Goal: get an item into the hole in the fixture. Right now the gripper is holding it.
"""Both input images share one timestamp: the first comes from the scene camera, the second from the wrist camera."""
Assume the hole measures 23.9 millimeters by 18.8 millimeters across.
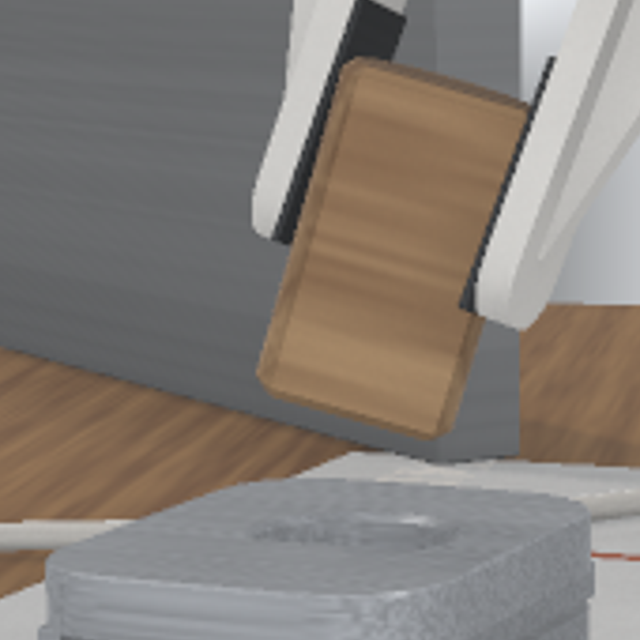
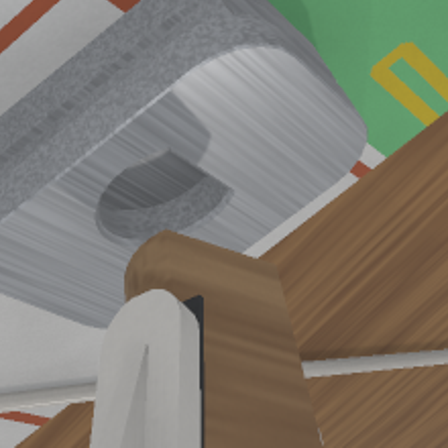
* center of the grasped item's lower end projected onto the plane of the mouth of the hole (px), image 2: (169, 197)
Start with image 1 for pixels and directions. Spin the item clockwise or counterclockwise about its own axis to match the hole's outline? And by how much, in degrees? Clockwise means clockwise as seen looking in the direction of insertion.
clockwise, 23°
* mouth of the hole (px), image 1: (353, 532)
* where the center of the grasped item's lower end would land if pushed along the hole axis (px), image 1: (352, 532)
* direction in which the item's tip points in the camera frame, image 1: [-0.26, 0.93, 0.27]
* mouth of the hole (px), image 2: (168, 197)
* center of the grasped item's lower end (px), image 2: (199, 270)
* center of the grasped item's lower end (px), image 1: (351, 410)
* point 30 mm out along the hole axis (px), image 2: (237, 364)
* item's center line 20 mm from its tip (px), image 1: (400, 243)
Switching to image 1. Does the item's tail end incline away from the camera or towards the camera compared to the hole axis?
towards
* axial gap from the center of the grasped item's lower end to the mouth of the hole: 14 mm
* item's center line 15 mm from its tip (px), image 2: (212, 354)
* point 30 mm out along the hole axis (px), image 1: (350, 275)
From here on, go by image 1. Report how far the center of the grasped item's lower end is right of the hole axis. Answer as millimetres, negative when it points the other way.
0
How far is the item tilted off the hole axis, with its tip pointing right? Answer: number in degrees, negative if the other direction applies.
-17
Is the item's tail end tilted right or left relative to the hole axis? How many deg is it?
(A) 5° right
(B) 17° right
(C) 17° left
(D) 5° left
B
